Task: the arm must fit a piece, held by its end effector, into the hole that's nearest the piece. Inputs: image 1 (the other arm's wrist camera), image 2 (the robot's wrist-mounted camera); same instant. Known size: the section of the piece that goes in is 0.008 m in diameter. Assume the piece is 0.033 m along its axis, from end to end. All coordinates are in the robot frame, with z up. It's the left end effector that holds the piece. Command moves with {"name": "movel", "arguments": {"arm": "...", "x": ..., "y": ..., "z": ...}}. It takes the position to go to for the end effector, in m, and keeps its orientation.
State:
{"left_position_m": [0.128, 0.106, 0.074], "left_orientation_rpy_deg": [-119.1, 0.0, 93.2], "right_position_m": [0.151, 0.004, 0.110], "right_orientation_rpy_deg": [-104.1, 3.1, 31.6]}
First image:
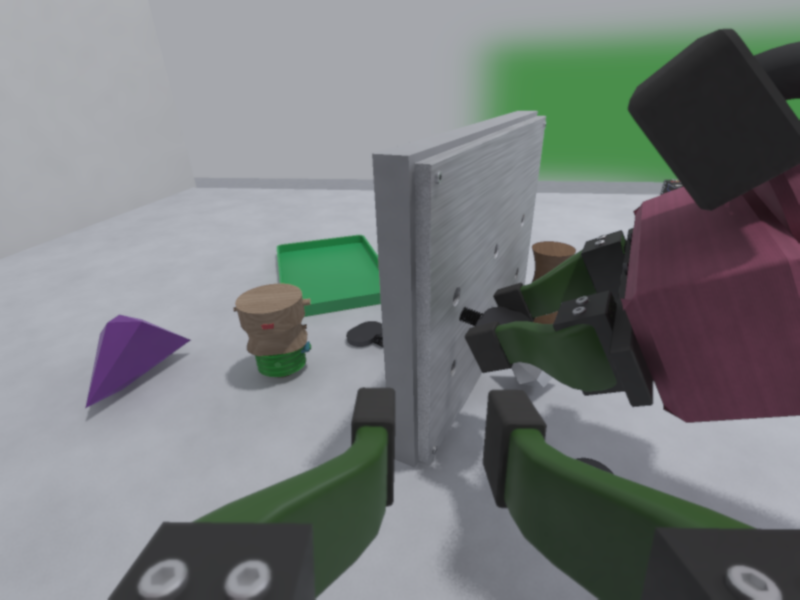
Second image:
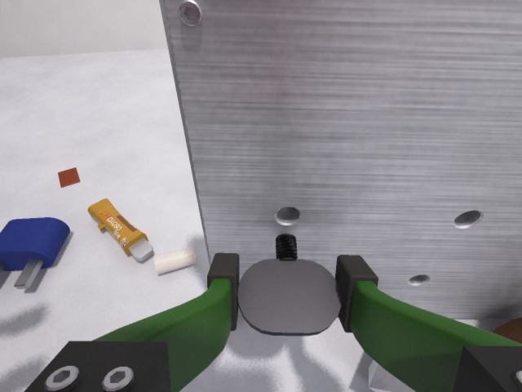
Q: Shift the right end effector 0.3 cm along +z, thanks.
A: {"name": "movel", "arguments": {"arm": "right", "x": 0.151, "y": 0.004, "z": 0.113}}
